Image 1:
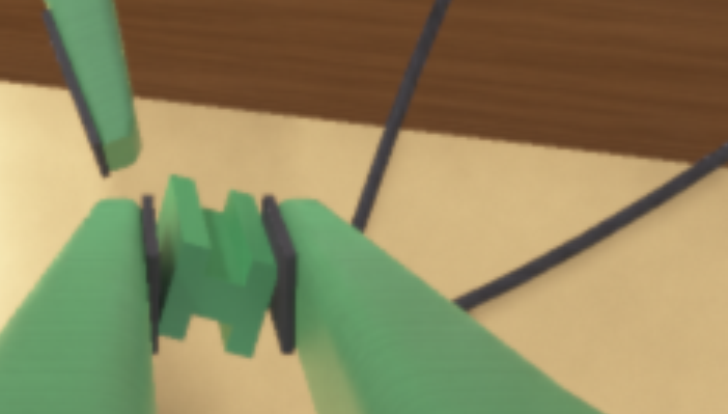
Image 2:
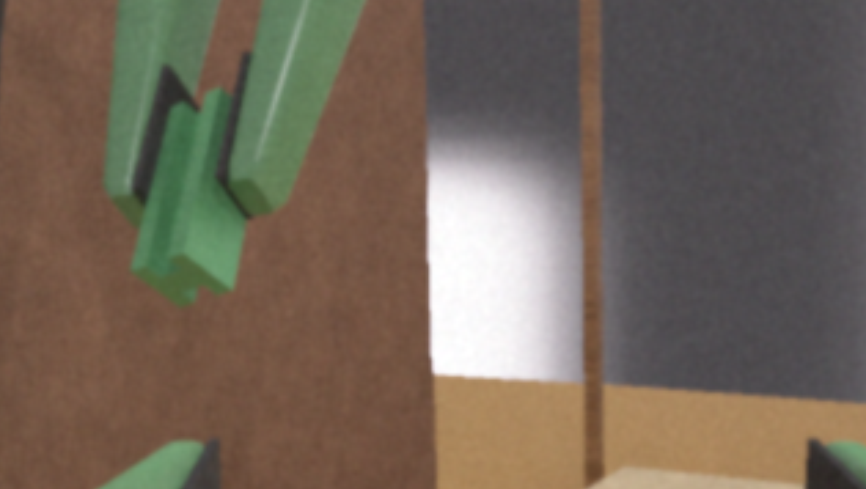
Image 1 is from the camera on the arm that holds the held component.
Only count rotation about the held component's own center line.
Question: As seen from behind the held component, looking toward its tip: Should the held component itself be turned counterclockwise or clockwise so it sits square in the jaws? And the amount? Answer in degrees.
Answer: Counterclockwise, 15°
